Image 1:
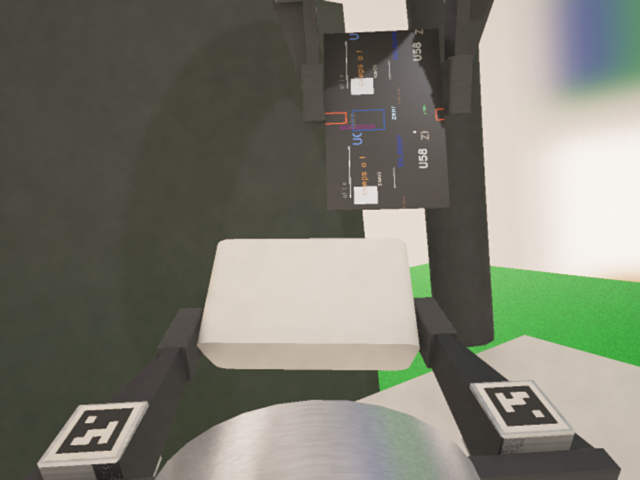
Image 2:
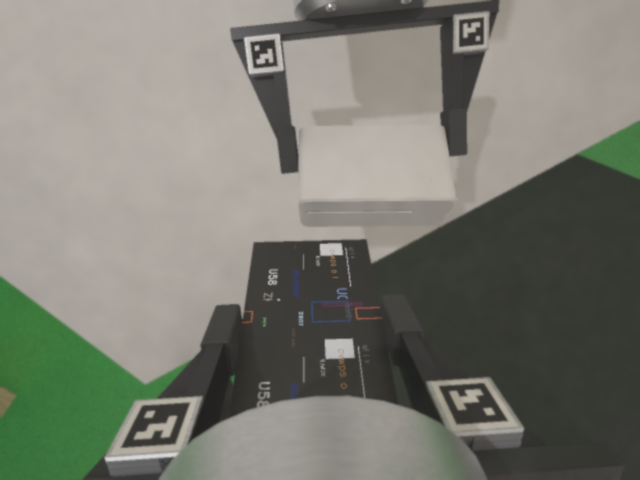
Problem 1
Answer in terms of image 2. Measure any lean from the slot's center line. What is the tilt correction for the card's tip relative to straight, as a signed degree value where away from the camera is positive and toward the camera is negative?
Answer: -26°
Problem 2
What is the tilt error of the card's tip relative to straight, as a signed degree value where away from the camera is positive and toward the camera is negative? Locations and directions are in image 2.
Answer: +26°
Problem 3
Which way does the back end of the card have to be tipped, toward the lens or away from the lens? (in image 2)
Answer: Away from the lens
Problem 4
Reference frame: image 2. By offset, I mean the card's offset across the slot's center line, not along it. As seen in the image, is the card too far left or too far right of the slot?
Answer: Too far left
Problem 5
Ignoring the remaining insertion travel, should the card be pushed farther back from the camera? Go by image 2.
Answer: Yes.
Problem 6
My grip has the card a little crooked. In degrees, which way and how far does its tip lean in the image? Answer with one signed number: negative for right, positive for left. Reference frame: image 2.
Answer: 3°
